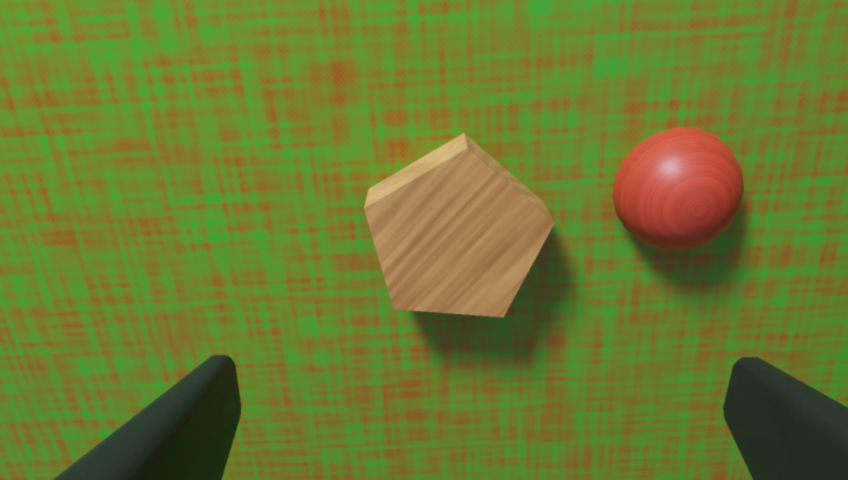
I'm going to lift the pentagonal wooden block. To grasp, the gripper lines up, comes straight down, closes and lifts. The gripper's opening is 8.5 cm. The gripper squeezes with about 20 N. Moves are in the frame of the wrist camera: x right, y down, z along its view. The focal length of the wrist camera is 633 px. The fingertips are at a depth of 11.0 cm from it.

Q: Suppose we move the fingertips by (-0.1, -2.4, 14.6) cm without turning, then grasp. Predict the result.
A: It's held firmly, and lifts cleanly.

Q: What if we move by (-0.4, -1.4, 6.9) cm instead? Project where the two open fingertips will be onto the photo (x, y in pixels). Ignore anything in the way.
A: (296, 280) and (597, 280)
